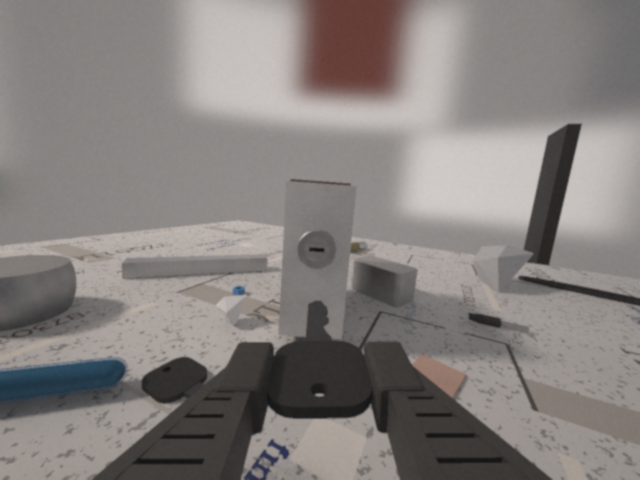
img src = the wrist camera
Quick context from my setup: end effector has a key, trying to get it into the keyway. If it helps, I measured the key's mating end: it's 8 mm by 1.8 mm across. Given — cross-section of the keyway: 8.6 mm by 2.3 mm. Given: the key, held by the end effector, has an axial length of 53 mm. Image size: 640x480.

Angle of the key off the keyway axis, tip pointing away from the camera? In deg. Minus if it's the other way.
0

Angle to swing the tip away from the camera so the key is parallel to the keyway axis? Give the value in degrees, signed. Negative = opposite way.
0

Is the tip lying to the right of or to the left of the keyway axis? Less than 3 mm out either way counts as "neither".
neither

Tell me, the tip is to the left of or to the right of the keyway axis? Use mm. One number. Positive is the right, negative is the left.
0.7

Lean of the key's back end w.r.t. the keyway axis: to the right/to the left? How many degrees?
0°

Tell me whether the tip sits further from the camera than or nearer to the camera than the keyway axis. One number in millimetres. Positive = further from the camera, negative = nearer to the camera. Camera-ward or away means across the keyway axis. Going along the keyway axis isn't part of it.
12.0

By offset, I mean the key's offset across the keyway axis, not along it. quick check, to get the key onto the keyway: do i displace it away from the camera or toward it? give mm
toward the camera, 12.0 mm
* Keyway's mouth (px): (316, 249)
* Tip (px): (318, 302)
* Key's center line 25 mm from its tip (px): (318, 336)
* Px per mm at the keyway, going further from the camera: 1.8
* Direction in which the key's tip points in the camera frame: [0.00, -0.17, 0.98]

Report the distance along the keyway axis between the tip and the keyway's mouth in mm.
Hard to tell from nearly end-on: roughly 29 to 44 mm. A look from the side would help.
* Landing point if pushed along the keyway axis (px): (318, 270)
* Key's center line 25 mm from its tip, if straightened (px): (318, 336)
